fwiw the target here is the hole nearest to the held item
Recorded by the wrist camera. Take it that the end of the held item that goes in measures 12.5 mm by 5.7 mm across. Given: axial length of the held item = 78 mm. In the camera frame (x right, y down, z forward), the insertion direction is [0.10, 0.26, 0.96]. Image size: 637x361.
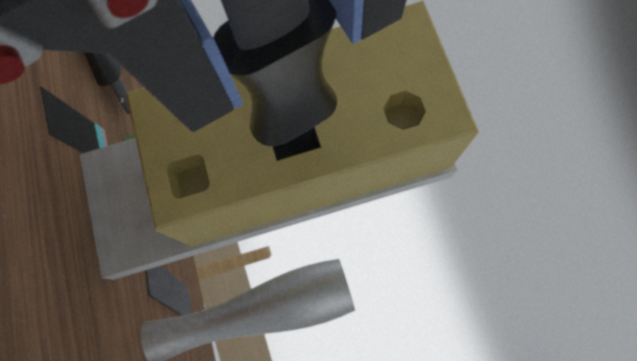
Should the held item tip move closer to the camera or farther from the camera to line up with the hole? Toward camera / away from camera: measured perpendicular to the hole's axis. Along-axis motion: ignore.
Closer

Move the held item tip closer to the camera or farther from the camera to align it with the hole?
Closer

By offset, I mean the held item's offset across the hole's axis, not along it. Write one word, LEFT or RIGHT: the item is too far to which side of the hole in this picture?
RIGHT

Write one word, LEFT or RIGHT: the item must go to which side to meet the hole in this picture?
LEFT

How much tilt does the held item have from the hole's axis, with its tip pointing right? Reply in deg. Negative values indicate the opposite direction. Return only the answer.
0.0

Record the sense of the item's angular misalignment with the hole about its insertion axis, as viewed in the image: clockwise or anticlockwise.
anticlockwise
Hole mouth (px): [295, 143]
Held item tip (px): [296, 126]
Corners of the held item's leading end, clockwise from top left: [274, 129], [309, 109], [319, 124], [282, 144]
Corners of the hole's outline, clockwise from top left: [270, 139], [314, 125], [321, 147], [276, 161]
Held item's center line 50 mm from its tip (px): [276, 41]
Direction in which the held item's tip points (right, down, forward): [0.10, 0.26, 0.96]
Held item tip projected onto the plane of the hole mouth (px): [298, 137]
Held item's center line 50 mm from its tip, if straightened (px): [276, 40]
